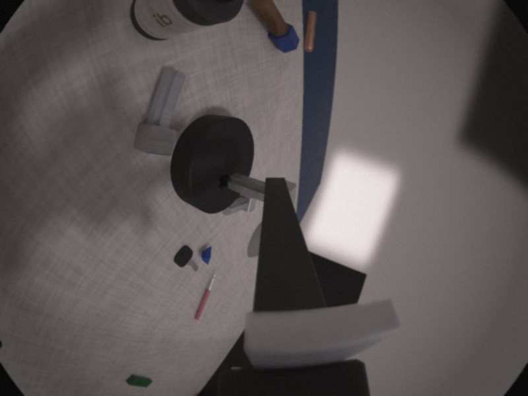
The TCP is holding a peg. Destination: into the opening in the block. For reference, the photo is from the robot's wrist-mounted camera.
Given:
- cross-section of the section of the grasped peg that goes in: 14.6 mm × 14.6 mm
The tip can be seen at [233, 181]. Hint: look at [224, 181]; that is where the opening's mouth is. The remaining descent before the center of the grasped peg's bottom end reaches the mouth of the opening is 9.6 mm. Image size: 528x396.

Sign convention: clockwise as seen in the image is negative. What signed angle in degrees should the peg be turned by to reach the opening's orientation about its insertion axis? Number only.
34
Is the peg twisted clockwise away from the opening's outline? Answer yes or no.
Yes
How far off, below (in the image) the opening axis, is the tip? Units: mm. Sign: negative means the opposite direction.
-2.7
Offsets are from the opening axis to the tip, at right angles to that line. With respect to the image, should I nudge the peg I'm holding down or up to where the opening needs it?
down
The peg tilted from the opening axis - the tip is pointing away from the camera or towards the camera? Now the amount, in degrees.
away, 4°
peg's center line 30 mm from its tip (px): [261, 191]
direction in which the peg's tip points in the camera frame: [-0.85, -0.30, 0.44]
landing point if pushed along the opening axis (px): [225, 178]
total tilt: 4°
